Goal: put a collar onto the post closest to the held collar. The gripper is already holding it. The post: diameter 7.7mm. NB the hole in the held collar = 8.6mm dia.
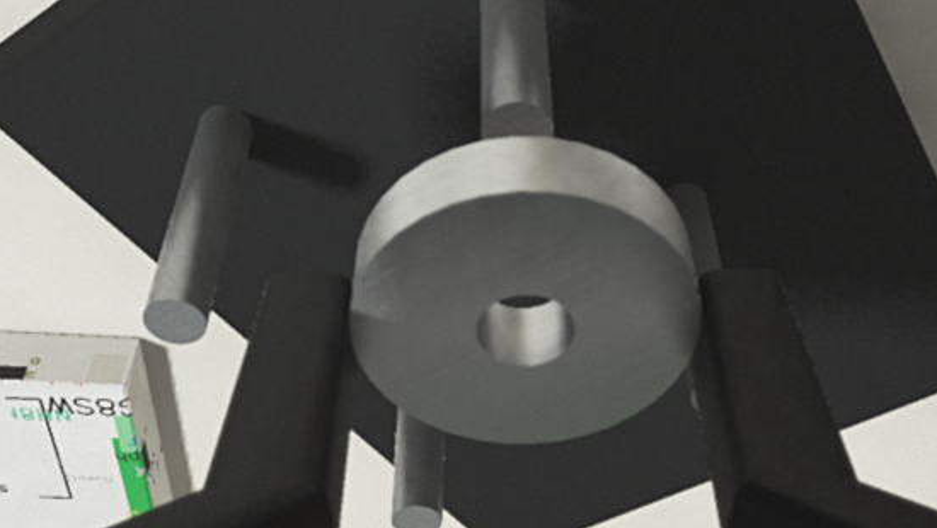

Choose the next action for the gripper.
It's lined up and straight, so push it straight on.
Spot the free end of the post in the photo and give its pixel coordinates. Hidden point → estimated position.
(517, 133)
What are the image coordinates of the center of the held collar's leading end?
(523, 274)
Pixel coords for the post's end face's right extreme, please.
(553, 131)
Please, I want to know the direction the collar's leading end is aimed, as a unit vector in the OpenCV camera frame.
[-0.02, -0.73, 0.69]
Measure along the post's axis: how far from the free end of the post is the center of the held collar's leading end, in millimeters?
22 mm
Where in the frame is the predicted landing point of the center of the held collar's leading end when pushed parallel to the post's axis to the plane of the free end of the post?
(518, 133)
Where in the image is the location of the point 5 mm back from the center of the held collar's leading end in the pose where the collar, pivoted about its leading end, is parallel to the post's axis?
(525, 311)
